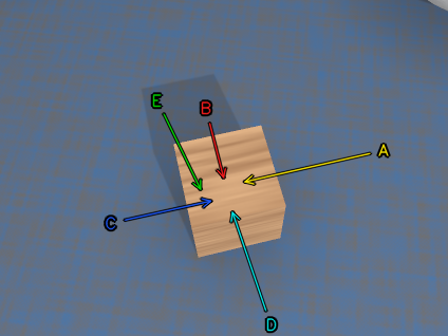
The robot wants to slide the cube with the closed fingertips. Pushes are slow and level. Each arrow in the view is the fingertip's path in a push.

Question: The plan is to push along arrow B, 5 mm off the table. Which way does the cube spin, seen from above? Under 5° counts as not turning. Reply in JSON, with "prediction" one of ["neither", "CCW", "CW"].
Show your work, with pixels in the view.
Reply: The push goes from (209, 123) to (223, 177).
In the view, it goes mostly down.
The center of mass is at (228, 192). Projected to the push's height, it's at (229, 205).
The push's line passes through the center of mass.
Pushing down, through the center of mass, slides it with almost no turn.
Answer: {"prediction": "neither"}
